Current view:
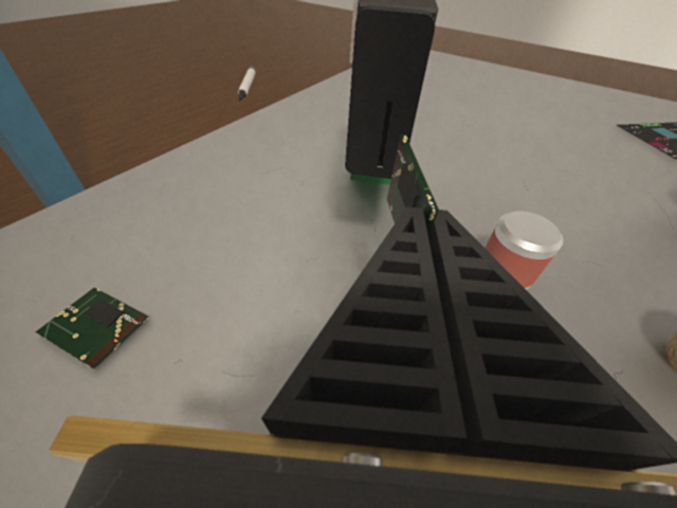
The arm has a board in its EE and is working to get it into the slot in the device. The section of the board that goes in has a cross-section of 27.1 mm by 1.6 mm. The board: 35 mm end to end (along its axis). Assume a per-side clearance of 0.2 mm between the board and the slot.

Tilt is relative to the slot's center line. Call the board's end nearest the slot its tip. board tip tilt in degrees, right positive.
-15
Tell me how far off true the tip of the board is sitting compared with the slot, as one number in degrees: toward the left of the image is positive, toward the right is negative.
15°
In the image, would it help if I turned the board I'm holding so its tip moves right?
Yes
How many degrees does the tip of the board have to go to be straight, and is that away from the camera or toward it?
7°, away from the camera
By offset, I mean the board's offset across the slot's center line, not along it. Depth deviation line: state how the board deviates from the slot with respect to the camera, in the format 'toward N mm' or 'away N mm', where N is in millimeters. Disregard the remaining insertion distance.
toward 0.9 mm
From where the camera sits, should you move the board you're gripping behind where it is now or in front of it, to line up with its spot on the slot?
Behind
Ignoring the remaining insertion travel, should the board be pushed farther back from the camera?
Yes.
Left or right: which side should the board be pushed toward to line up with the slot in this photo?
left
